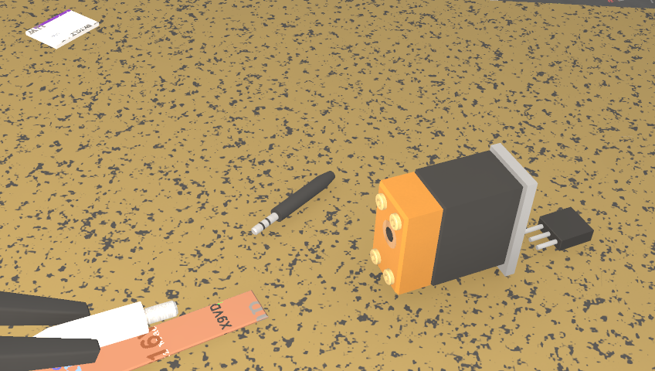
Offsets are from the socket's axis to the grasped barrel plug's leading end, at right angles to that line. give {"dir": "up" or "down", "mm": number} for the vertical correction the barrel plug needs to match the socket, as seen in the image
{"dir": "up", "mm": 4.2}
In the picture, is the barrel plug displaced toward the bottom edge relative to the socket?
Yes
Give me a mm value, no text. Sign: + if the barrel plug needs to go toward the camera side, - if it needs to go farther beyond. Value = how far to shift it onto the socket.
-4.5
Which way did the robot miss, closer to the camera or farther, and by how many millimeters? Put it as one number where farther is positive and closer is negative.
-4.5 mm
